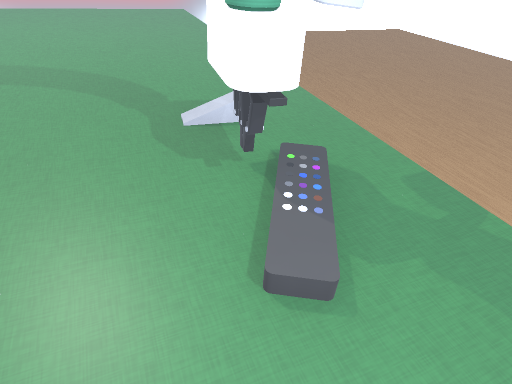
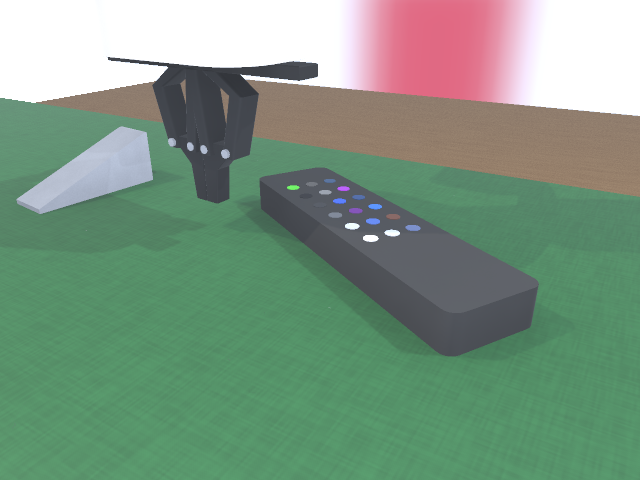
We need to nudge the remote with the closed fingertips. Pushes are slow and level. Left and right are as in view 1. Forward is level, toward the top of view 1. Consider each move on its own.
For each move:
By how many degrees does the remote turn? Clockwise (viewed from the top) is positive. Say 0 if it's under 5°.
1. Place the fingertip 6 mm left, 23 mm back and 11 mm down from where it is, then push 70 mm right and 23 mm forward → 20
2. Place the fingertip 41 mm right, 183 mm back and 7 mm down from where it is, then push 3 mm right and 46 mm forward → 0
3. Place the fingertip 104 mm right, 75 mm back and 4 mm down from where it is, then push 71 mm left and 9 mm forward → -27
